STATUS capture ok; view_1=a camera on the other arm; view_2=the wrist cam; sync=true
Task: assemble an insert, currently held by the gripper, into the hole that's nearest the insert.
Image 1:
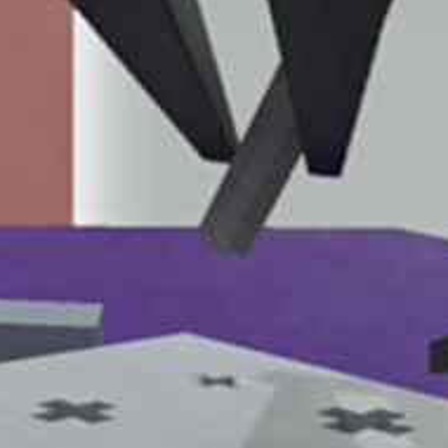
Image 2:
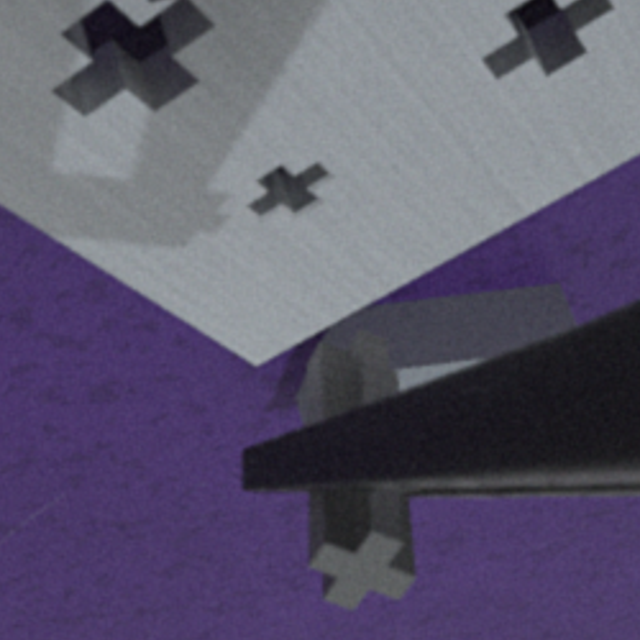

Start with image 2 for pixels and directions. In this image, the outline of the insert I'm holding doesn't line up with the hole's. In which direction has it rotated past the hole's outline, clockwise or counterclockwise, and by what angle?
Counterclockwise, 31°.

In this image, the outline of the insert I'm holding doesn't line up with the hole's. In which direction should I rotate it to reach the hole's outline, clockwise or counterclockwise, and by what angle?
Clockwise, 31°.

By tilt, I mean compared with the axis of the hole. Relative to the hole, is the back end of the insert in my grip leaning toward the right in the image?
No

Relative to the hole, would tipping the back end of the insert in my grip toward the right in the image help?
Yes

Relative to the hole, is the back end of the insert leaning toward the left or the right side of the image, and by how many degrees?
Toward the left side, 9 degrees

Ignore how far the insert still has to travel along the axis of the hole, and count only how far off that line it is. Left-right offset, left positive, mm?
-0.6 mm

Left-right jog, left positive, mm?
0.6 mm

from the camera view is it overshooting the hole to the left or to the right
to the right

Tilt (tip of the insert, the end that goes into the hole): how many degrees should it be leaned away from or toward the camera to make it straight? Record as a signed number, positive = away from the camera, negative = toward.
-30°

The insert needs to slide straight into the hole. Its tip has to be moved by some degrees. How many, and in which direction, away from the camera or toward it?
30 degrees, toward the camera.

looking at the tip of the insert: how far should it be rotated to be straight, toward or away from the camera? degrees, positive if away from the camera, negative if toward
-30°
